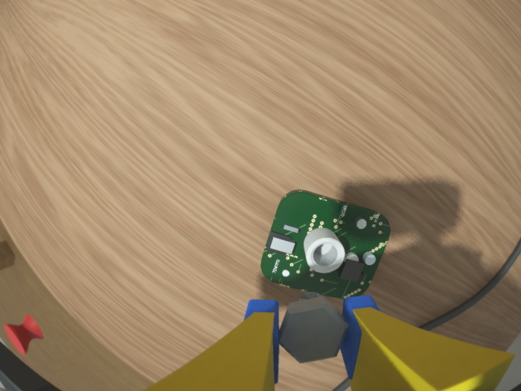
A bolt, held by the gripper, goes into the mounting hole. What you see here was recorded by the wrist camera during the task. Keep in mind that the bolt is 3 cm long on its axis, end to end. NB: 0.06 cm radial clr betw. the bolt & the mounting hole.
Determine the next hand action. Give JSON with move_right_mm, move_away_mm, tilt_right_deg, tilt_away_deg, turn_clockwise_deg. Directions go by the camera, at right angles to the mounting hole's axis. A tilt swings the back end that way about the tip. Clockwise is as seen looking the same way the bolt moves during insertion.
{"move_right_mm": 10.6, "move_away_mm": -4.3, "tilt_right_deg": 0, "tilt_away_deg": 19, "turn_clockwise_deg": 0}
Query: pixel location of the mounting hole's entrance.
(325, 256)
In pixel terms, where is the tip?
(311, 304)
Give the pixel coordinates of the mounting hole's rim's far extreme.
(328, 266)
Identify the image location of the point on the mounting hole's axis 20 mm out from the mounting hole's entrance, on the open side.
(334, 275)
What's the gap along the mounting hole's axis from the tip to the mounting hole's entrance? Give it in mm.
28 mm
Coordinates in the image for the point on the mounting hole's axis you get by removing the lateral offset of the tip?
(338, 286)
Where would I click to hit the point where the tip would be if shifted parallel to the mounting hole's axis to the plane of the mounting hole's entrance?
(305, 270)
